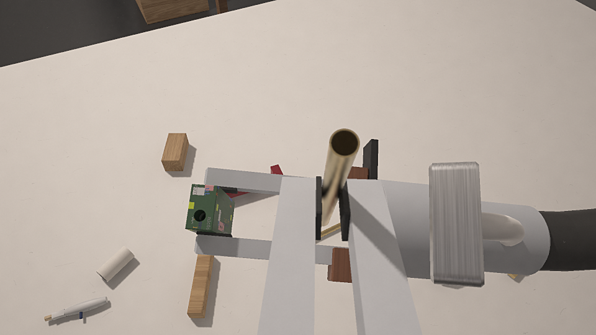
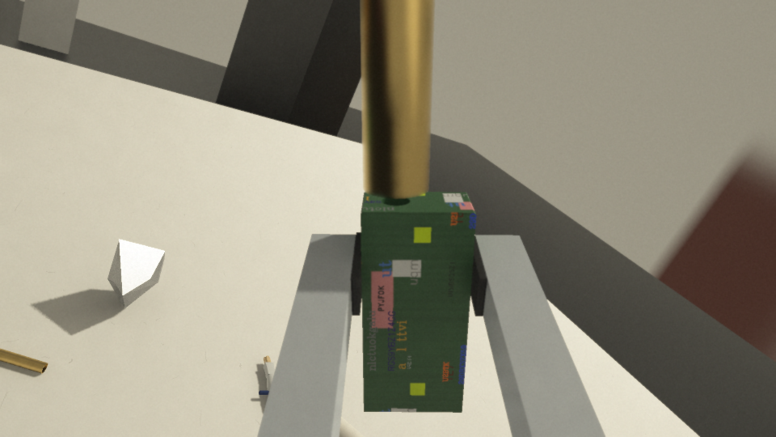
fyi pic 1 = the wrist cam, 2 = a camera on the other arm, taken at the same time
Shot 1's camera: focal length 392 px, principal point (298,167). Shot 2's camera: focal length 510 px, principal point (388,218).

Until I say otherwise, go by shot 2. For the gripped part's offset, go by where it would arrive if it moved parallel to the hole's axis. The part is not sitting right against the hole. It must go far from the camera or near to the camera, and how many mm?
Far from the camera, by 80 mm.
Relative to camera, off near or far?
Near
